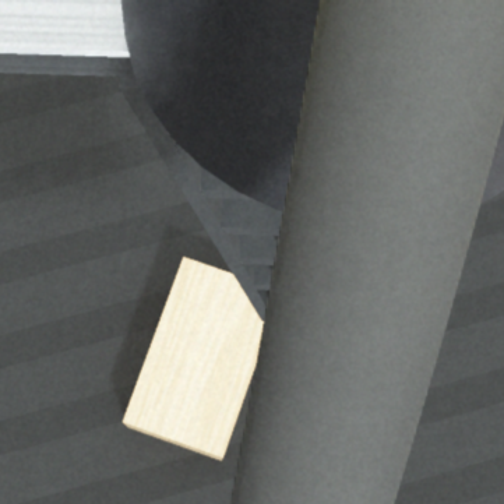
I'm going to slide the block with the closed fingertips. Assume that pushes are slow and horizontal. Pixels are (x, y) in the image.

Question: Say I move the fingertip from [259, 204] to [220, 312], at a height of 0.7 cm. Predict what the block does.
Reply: It slides along with almost no turn.

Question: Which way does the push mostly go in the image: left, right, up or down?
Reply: down
